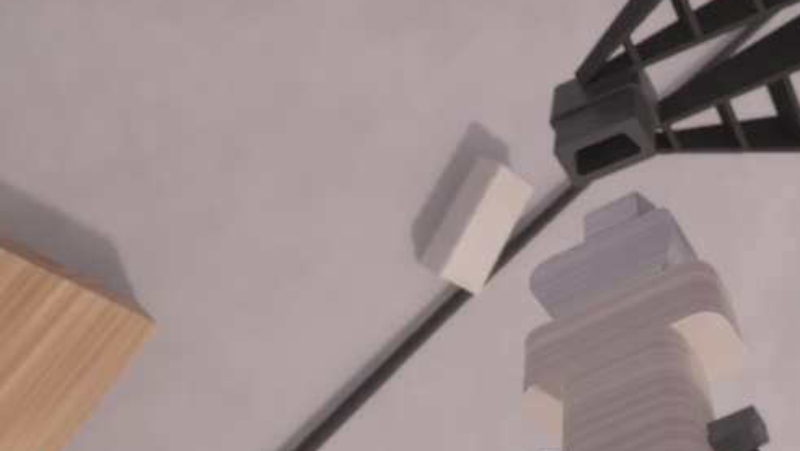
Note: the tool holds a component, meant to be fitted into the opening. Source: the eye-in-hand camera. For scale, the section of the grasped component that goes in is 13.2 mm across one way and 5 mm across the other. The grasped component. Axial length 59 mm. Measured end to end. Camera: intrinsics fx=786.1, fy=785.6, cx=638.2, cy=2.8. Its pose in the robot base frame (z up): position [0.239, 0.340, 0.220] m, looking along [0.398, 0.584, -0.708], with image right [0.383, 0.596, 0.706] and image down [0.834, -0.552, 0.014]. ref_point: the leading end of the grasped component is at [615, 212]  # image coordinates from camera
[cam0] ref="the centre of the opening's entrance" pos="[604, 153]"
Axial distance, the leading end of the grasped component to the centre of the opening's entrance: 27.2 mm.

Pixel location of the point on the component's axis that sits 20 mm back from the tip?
[625, 301]
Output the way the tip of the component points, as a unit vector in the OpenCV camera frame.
[-0.10, -0.42, 0.90]
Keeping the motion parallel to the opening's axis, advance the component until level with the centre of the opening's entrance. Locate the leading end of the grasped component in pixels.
[615, 123]
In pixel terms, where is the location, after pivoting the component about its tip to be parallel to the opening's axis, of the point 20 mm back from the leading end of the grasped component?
[616, 301]
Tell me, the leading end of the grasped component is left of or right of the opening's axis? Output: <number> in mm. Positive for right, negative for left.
2
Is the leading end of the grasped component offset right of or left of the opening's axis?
right
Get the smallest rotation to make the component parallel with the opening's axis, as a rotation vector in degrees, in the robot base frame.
[3, -1, -1]
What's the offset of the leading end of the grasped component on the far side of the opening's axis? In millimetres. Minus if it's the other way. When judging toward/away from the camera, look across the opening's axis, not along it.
-7
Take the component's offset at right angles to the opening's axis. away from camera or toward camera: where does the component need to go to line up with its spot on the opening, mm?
away from camera, 7 mm
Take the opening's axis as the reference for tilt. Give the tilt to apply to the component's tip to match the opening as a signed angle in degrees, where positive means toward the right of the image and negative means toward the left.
+4°
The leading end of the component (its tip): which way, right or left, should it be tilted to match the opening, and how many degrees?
Right, 4°
